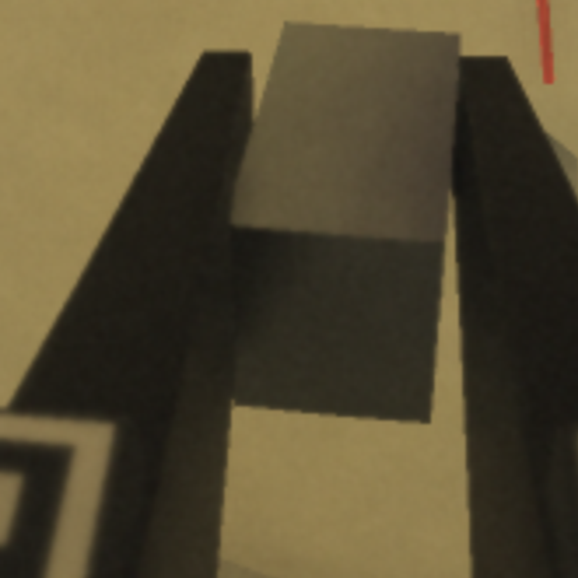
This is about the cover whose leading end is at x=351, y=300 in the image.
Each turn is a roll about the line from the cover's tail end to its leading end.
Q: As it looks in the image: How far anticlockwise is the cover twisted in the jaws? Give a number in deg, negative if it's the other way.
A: -6
